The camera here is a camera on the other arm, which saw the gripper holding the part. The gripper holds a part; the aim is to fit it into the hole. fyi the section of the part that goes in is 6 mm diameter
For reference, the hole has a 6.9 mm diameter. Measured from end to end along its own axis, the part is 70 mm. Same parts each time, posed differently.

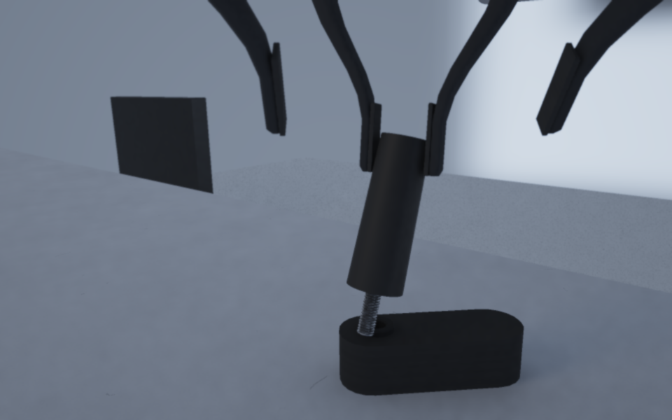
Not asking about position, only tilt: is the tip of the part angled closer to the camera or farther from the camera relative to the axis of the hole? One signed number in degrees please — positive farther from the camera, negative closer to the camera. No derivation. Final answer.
-10
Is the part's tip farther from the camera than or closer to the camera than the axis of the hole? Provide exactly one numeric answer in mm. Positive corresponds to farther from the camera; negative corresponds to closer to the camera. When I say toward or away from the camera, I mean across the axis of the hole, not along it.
-9.3

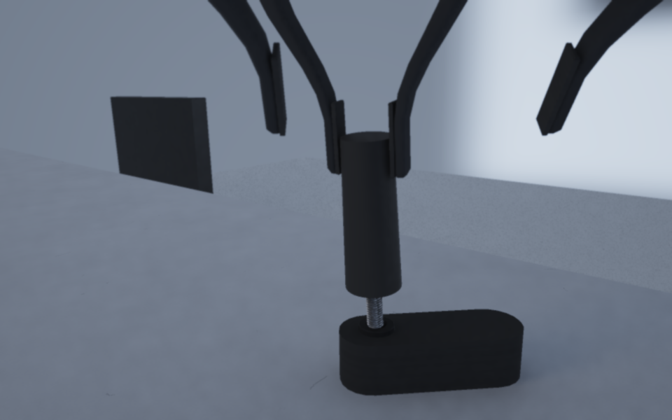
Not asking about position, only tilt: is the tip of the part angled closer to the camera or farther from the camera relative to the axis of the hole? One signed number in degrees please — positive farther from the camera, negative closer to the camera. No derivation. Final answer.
5
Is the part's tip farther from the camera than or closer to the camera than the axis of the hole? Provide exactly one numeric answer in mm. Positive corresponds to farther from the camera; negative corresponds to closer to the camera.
-1.6

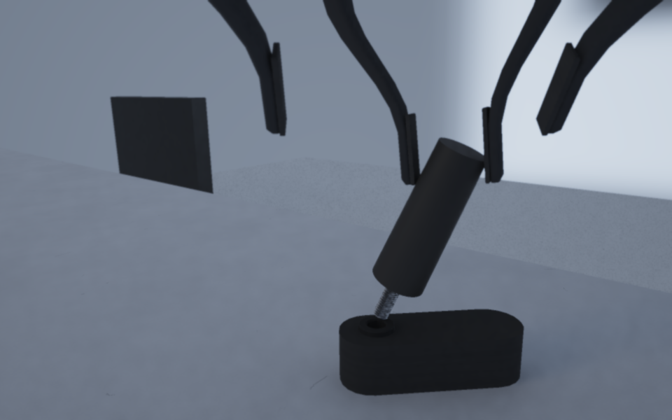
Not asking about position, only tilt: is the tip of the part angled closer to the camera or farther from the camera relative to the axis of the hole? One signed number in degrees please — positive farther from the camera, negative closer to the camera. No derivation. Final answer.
8
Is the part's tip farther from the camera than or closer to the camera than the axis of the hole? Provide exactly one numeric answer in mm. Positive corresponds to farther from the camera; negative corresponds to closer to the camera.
4.9

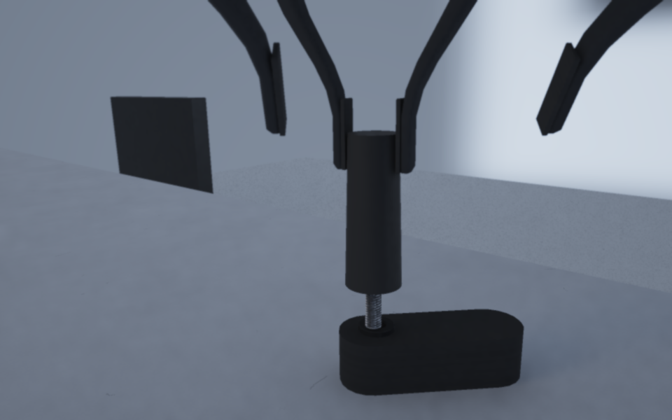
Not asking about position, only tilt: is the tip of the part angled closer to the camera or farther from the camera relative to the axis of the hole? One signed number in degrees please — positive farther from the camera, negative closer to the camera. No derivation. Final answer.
0
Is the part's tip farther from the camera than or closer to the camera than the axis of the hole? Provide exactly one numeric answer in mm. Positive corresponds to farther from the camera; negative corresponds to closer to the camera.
-3.1

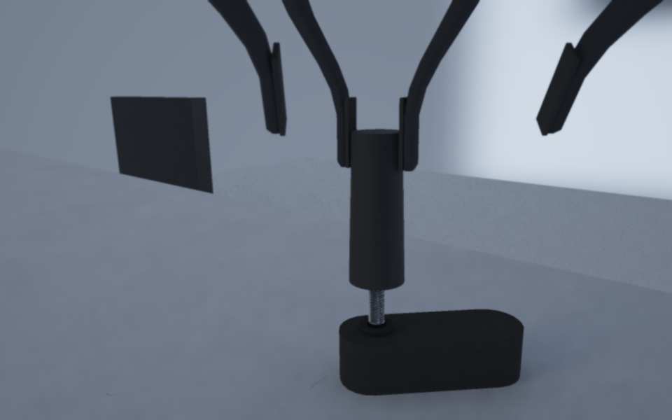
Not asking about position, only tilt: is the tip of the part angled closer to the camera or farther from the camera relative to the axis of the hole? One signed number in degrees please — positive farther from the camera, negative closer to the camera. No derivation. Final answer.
0
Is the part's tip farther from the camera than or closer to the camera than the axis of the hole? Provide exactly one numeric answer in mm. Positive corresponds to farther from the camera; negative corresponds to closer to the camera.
0.0

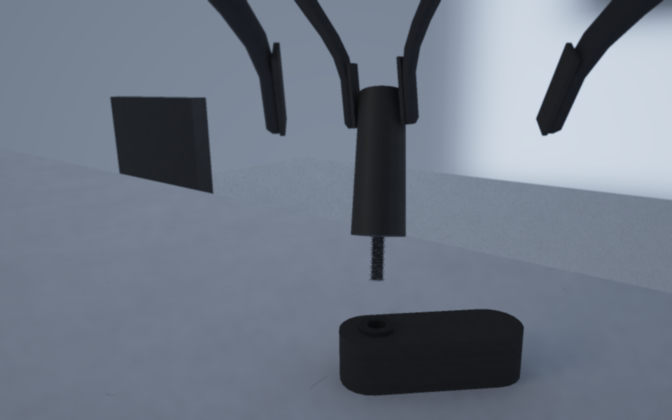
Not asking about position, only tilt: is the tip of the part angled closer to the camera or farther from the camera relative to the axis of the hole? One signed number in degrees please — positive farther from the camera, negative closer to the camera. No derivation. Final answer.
-20
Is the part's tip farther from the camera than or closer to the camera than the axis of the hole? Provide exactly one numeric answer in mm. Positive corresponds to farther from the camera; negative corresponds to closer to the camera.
0.0
